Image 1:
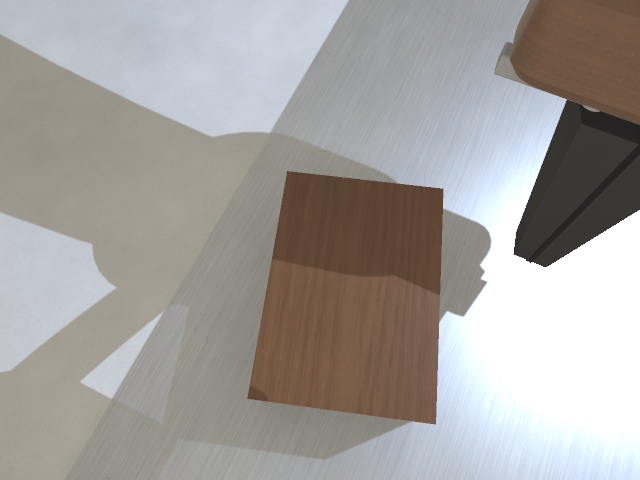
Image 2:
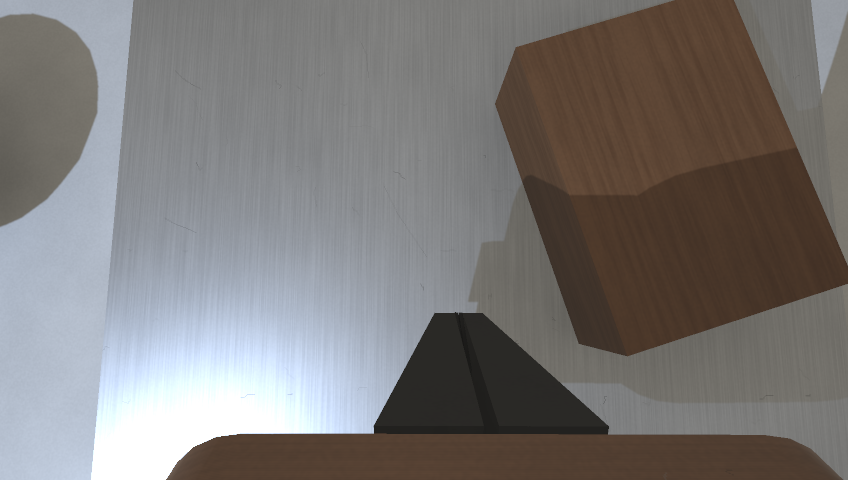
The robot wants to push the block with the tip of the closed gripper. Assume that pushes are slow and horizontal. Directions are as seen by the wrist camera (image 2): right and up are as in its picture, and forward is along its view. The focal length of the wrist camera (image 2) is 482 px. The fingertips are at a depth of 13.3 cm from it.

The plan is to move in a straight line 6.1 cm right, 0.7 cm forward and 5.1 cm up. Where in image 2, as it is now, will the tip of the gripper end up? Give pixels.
(666, 155)

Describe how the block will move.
It slides along with almost no turn.

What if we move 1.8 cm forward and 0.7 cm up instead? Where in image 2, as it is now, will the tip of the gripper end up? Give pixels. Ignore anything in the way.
(453, 302)
